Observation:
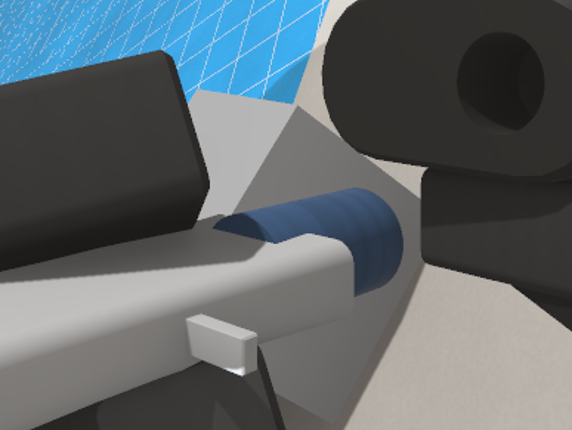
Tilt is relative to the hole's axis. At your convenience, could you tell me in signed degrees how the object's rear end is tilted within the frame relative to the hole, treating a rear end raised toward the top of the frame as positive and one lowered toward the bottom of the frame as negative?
-3.1°
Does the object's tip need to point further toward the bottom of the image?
Yes
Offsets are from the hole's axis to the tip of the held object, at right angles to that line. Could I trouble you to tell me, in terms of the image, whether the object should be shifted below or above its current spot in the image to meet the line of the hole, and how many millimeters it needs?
Above, 10.5 mm
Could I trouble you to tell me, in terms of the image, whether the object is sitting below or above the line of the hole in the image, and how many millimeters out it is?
Below, 10.5 mm
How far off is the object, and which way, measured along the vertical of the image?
10.5 mm toward the bottom
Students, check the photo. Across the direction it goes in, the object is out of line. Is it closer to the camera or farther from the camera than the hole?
Farther
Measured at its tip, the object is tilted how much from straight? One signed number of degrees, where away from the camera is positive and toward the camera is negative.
+4.8°
